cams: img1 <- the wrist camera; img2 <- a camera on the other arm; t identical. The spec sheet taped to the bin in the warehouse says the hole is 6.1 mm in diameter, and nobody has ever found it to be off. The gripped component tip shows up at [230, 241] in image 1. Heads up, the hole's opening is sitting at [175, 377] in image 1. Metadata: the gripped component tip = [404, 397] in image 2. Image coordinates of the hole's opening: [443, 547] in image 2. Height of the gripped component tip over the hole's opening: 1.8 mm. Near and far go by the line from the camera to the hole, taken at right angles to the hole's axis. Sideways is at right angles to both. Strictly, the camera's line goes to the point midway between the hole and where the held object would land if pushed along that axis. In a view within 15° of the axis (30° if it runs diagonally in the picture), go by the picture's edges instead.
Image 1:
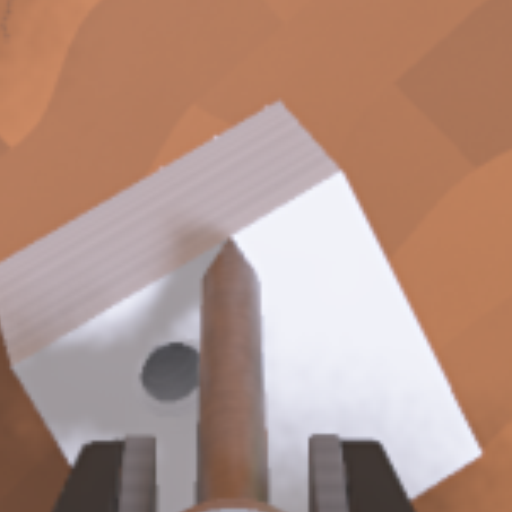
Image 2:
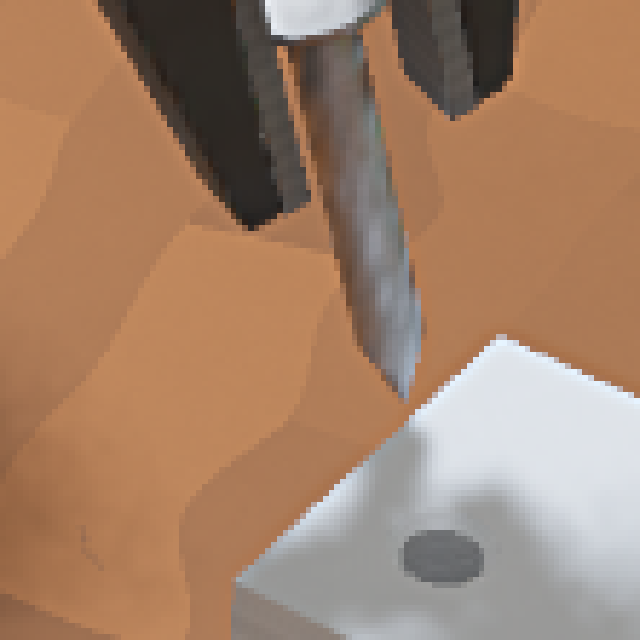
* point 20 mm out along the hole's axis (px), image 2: [466, 329]
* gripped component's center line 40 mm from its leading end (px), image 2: [318, 17]
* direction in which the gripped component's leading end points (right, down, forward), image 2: [0.27, 0.60, 0.75]
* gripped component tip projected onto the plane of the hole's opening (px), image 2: [402, 416]
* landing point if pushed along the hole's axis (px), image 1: [225, 233]

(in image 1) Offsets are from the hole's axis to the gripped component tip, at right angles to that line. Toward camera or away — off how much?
10.5 mm toward the camera.

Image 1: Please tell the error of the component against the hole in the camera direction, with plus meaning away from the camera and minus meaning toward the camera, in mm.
-10.5 mm

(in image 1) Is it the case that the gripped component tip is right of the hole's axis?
yes

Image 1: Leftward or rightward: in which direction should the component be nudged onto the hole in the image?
Leftward

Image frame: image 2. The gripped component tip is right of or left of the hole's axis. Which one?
left

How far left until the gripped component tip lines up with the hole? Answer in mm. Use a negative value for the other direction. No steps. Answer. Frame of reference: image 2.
-3.9

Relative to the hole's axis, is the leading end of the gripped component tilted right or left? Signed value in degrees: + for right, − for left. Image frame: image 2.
11
